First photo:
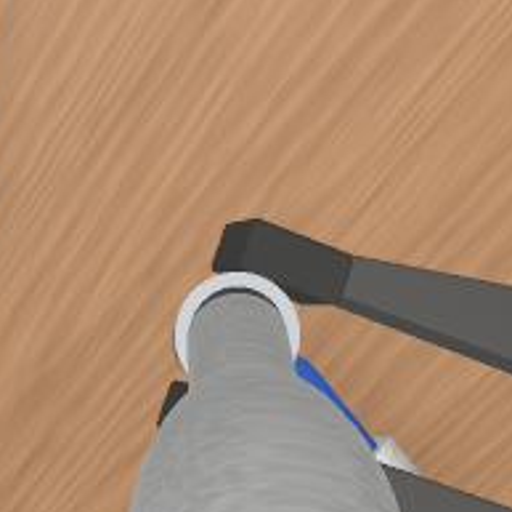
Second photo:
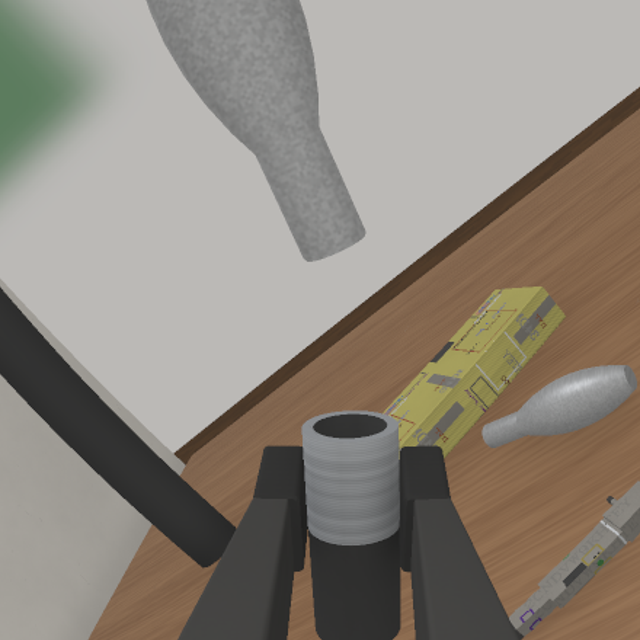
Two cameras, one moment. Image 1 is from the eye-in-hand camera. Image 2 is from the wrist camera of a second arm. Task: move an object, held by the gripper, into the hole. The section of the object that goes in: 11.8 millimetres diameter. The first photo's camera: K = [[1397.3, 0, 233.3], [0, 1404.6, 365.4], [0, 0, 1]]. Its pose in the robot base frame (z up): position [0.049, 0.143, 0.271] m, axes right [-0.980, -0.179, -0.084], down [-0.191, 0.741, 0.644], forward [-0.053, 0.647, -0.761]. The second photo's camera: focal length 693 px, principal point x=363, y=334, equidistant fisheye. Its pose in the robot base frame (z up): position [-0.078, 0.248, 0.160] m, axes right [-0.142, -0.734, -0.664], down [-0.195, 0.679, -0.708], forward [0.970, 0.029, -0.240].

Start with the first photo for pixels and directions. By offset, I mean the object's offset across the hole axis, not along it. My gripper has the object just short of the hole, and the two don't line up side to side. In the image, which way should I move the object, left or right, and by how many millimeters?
Right, 1.8 mm

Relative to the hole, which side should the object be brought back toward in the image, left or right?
Right

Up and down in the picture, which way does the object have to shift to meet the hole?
Up

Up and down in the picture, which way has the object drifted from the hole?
Down

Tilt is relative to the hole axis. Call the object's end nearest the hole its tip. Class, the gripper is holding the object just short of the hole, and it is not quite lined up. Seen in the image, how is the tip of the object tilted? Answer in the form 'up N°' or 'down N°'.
up 23°
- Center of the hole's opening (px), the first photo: x=237, y=334
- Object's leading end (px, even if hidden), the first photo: x=237, y=339
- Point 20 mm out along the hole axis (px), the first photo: x=246, y=332
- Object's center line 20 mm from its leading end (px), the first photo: x=247, y=414
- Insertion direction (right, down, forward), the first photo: [-0.05, -0.01, 1.00]
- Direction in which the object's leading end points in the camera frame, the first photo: [-0.05, -0.40, 0.92]
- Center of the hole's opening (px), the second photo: x=350, y=425
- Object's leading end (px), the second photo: x=335, y=247
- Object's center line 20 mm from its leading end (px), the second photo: x=287, y=141
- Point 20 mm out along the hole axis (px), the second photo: x=346, y=316
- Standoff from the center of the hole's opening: 31.9 mm
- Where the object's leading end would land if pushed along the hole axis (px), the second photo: x=342, y=423
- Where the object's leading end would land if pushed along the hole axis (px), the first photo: x=224, y=341
